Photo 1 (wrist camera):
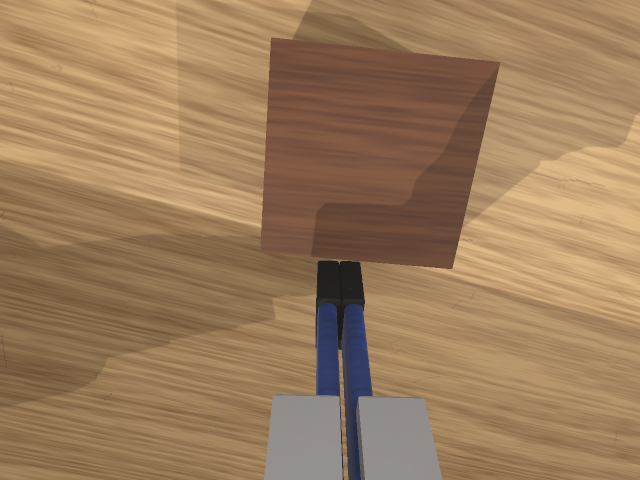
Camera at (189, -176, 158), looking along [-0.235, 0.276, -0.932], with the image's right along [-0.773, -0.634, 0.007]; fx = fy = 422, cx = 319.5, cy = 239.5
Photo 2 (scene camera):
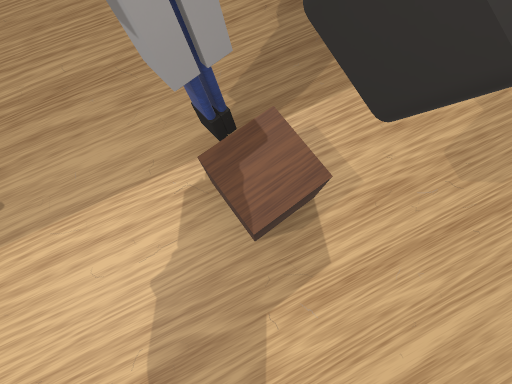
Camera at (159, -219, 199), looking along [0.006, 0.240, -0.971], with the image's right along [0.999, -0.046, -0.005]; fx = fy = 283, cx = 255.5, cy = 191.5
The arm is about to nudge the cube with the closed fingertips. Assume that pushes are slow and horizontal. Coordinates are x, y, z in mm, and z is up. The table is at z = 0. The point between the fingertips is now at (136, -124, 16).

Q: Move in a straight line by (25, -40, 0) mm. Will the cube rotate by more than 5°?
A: No
